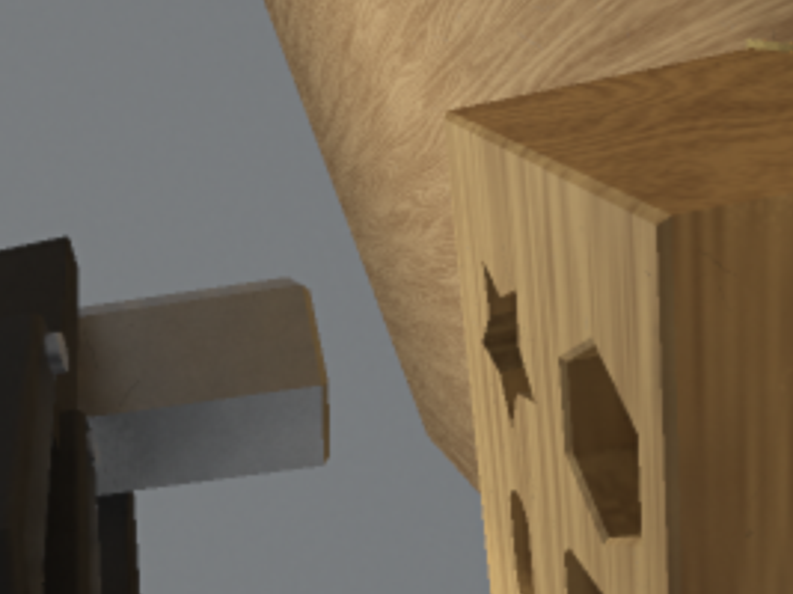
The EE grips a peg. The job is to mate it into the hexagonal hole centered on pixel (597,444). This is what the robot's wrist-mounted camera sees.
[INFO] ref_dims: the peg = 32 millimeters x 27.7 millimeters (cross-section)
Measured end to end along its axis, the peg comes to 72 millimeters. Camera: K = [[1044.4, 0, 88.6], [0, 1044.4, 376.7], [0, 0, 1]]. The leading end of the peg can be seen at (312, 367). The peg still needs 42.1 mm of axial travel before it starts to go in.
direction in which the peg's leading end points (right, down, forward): [0.99, -0.14, -0.08]
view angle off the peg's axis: 82 deg
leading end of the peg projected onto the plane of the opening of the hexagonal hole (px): (591, 317)
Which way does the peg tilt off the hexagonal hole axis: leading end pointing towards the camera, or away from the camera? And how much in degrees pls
4 deg away
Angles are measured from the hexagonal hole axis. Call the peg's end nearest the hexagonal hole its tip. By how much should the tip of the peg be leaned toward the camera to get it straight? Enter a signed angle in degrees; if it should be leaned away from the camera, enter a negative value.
4°
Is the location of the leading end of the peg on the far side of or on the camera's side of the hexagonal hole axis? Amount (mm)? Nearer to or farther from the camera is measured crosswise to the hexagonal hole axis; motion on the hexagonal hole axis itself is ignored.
10 mm to the camera's side
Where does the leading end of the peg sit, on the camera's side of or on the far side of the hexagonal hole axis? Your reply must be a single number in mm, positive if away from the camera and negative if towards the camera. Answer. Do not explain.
-10
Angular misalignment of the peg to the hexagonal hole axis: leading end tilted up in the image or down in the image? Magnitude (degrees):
2 deg down
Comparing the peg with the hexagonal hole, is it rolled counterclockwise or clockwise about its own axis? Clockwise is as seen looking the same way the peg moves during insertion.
clockwise
